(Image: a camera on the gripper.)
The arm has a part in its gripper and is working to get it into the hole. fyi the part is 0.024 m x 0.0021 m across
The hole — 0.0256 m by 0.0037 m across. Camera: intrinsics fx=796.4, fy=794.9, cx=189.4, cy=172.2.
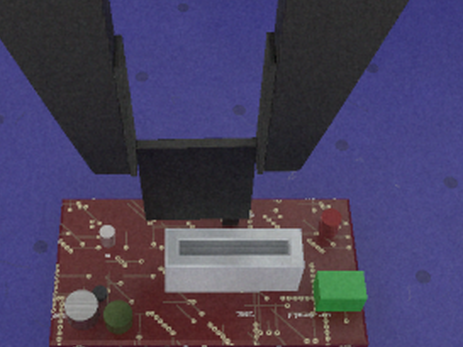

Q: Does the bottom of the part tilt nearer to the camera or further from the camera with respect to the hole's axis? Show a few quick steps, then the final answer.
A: Bottom at [197, 216]
30 mm back along its center line: [196, 147]
If it were straight, that would be at [201, 141]
The difference has a component of 6.5 px nearer to the camera
At about 4.1 px/mm, that's 6.5 / 4.1 = 1.6 mm
Its top leans asin(1.6 / 30) = 3° that way, so its bottom points further from the camera
Answer: further
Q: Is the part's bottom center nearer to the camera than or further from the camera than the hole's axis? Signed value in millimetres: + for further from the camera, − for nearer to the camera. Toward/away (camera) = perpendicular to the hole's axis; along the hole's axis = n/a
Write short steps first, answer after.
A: Bottom at [197, 216], hole at [234, 246]
Gap along the axis ≈ 4.0 mm
Pushed straight in, it lands at [197, 224]
Its miss has a component of 19.0 px further from the camera
Scale that way ≈ 3.76 px/mm
Offset = 19.0 / 3.76 = 5.1 mm
Answer: 5.1
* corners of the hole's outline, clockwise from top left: [178, 239], [288, 239], [289, 253], [179, 254]
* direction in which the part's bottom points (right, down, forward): [0.02, 0.50, 0.87]
